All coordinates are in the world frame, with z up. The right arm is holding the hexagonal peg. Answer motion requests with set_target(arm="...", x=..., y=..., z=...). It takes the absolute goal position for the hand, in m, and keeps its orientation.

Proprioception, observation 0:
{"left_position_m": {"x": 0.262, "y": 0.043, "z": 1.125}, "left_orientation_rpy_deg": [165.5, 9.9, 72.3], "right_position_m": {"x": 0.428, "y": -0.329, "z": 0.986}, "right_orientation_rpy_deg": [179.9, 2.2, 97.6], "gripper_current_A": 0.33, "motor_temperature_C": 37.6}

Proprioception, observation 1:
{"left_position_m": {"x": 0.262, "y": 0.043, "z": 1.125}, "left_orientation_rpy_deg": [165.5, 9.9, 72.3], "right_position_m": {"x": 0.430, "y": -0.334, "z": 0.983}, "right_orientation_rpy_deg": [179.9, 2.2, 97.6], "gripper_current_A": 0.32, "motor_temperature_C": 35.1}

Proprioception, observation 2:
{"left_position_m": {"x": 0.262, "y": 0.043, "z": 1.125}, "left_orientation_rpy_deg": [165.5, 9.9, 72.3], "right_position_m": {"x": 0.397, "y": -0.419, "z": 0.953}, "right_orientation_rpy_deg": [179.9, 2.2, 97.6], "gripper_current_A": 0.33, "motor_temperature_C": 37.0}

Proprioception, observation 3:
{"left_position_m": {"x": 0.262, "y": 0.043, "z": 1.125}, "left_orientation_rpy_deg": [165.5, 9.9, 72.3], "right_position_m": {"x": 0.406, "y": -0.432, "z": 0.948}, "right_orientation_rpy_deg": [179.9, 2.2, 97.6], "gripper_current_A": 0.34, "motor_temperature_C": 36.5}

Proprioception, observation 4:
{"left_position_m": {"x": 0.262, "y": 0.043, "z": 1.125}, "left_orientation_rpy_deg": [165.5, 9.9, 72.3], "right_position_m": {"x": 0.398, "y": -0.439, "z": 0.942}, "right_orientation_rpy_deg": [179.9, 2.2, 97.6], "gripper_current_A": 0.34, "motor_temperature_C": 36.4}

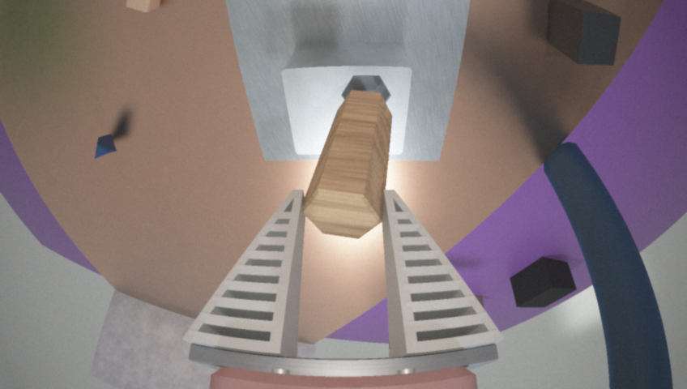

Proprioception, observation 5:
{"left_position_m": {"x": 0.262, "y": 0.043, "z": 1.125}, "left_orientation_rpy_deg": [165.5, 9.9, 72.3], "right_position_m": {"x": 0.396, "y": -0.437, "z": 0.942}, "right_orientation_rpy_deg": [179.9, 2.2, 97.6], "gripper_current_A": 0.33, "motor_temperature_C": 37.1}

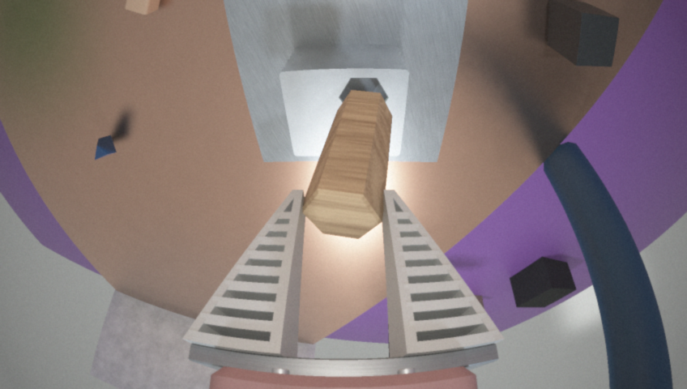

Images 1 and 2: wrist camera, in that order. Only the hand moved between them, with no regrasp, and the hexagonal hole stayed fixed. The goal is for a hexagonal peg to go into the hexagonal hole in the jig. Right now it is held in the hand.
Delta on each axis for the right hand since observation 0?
{"x": -0.032, "y": -0.108, "z": -0.044}
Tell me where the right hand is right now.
{"x": 0.396, "y": -0.437, "z": 0.942}
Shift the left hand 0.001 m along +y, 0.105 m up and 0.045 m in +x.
set_target(arm="left", x=0.307, y=0.044, z=1.230)
